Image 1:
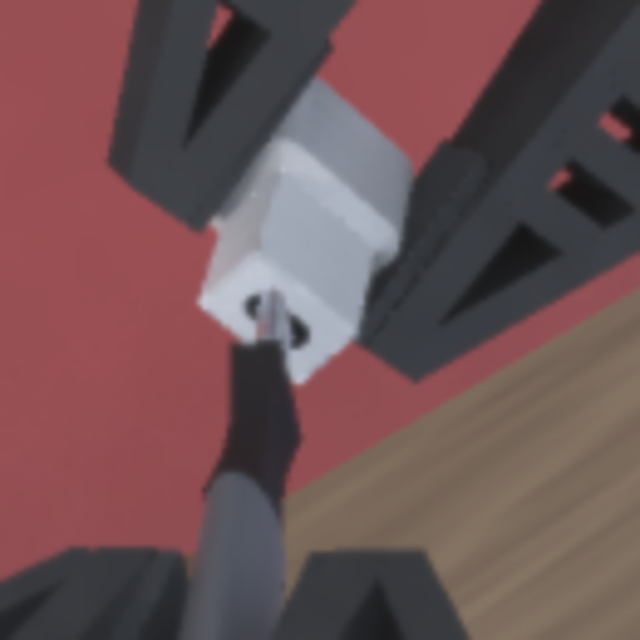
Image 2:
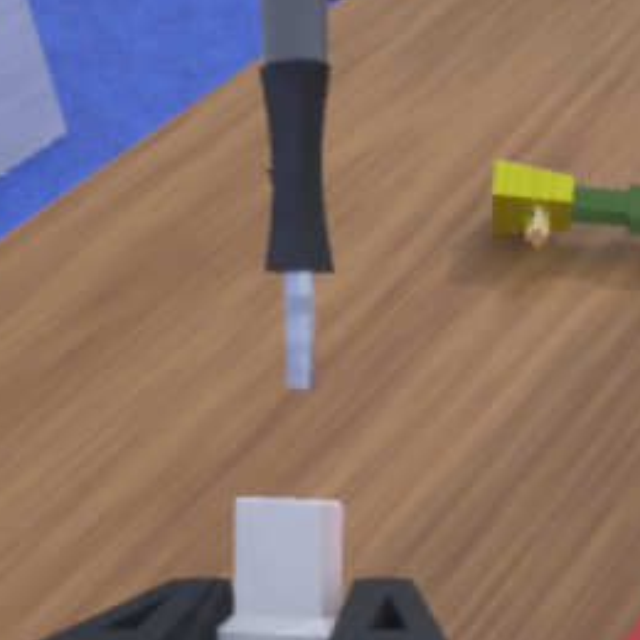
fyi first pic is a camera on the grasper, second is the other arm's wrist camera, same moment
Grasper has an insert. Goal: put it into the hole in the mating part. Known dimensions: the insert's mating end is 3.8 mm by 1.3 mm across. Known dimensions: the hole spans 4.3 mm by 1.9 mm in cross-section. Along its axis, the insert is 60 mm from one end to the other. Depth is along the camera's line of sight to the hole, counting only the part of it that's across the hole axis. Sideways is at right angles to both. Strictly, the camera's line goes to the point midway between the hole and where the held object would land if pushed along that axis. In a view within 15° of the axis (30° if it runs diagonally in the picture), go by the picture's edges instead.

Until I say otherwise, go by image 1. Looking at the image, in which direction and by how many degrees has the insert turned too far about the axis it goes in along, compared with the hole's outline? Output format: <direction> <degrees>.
clockwise 39
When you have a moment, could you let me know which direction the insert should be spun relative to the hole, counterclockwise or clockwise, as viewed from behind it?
Counterclockwise
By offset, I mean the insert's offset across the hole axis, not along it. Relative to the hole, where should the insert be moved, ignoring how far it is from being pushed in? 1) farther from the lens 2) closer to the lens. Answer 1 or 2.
1
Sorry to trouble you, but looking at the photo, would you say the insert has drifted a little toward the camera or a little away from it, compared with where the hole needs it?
toward
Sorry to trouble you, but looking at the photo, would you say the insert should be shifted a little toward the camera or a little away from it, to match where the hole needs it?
away
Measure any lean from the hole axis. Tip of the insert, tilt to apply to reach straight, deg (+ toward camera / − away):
6°
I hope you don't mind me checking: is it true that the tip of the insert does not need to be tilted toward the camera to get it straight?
No
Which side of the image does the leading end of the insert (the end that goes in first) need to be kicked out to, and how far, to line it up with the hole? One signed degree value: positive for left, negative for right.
-3°
